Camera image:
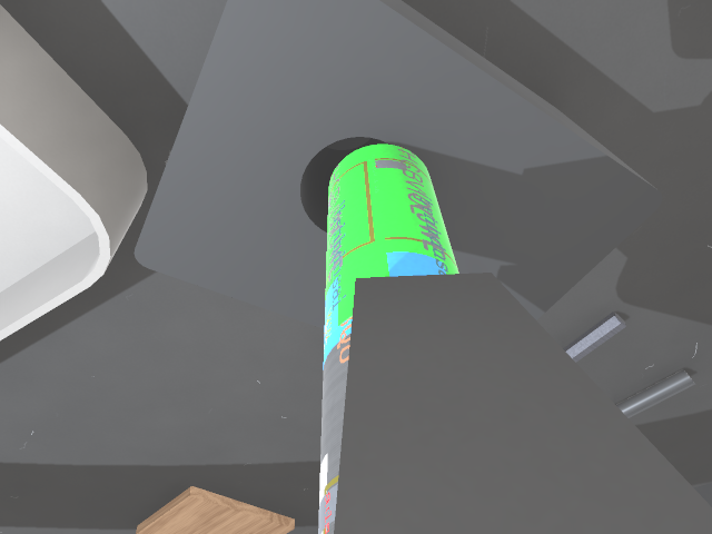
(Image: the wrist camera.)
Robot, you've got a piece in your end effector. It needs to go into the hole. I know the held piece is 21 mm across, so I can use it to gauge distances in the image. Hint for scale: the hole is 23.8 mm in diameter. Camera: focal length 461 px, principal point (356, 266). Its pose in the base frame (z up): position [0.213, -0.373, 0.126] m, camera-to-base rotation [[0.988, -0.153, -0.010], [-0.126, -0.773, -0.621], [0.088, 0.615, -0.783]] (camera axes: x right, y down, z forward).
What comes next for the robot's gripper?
Swing the piece's rear end 4° right, pivoting on its tip. Move the piece 4.5 mm left. Then push it straight in.
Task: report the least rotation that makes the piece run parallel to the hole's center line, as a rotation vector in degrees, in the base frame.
[-2, 4, 0]
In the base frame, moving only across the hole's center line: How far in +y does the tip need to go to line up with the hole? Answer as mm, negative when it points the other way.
0.0
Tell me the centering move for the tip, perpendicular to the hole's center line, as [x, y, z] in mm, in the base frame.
[-4.5, 0.0, 0.0]
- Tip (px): (379, 190)
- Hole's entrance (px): (357, 191)
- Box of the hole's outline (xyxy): [300, 137, 414, 239]
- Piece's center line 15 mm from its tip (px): (385, 234)
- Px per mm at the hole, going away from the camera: 4.3
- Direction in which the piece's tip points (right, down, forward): [-0.03, -0.65, 0.76]
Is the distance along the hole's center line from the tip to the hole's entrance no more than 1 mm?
Yes
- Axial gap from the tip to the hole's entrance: 0.8 mm
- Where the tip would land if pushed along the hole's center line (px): (379, 188)
